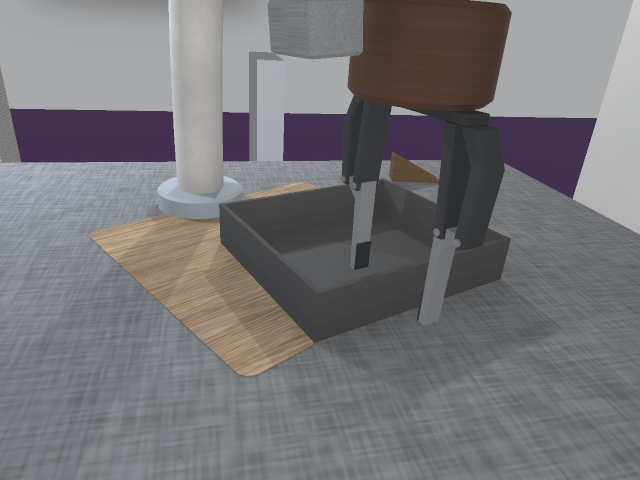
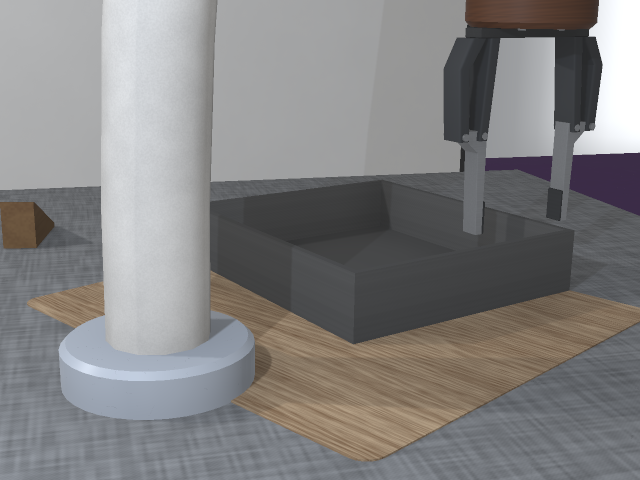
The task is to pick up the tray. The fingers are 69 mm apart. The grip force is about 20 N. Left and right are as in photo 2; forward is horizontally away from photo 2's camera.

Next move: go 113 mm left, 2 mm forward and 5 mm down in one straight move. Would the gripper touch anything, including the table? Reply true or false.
true
